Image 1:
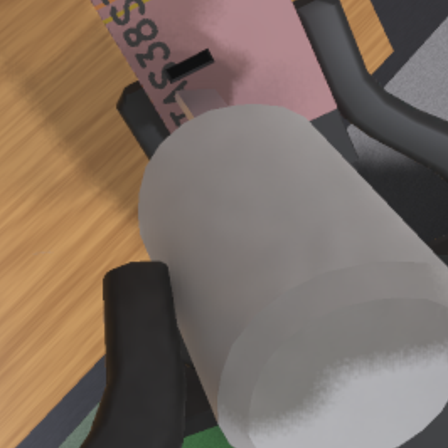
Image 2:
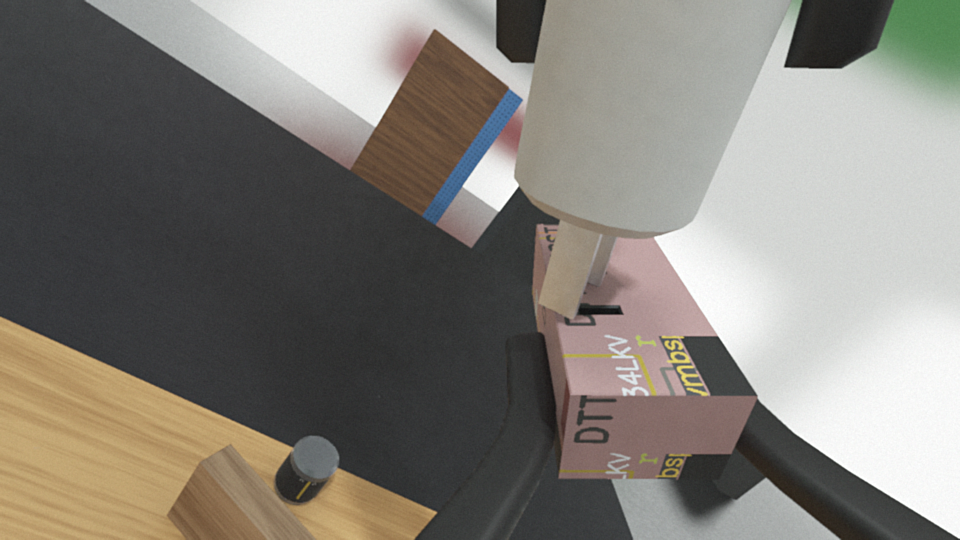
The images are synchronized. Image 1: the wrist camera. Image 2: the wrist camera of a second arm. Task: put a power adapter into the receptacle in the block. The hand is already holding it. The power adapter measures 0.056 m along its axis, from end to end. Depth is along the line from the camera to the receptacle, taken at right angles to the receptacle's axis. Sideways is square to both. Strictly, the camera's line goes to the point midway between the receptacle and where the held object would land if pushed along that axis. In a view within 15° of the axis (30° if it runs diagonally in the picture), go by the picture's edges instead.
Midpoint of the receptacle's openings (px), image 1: (205, 96)
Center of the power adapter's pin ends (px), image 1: (190, 128)
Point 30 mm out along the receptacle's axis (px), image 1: (247, 215)
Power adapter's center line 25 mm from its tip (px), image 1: (244, 213)
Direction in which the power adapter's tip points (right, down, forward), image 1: [-0.17, -0.51, 0.84]
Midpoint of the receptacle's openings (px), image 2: (592, 288)
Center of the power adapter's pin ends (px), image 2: (571, 294)
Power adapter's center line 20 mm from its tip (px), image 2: (603, 189)
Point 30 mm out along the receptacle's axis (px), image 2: (617, 122)
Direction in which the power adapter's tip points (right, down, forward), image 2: [-0.14, 0.84, 0.53]
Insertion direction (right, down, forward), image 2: [0.01, 0.84, 0.54]
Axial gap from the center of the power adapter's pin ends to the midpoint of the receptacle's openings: 1.1 mm
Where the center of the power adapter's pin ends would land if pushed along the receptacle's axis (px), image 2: (570, 299)
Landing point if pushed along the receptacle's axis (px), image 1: (188, 124)
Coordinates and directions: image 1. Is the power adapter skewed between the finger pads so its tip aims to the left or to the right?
Left
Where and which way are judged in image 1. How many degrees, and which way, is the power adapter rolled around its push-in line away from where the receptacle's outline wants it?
32° clockwise.
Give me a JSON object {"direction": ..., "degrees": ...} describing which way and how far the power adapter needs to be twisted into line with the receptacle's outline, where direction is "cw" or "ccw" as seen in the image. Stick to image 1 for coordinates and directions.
{"direction": "ccw", "degrees": 32}
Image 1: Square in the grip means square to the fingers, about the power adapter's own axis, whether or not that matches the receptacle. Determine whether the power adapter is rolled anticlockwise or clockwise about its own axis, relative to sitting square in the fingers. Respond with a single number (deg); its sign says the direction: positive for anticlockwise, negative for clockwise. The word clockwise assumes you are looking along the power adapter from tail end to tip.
-3
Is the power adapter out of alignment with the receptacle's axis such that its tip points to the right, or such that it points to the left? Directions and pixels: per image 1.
Left
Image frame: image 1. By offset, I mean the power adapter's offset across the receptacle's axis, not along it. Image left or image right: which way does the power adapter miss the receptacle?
Image left
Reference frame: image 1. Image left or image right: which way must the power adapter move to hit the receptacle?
Image right
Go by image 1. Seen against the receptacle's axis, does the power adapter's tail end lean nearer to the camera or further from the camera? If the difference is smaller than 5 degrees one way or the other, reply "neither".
neither
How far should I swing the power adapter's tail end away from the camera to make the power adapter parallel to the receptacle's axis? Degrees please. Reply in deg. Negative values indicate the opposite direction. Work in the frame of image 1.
2
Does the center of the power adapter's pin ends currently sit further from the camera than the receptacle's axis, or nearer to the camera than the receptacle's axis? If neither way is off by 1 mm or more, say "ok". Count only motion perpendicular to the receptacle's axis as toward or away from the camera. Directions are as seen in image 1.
Further
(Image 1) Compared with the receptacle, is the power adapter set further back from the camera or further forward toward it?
Further back
